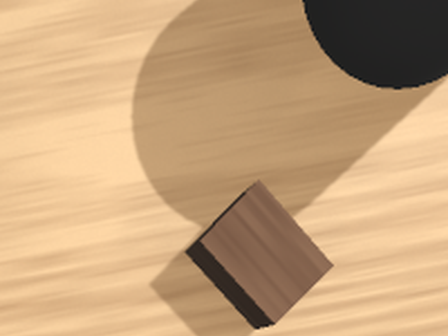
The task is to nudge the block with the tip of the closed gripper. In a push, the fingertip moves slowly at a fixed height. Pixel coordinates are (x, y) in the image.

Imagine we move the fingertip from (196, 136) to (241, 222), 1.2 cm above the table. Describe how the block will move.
It slides along with almost no turn.
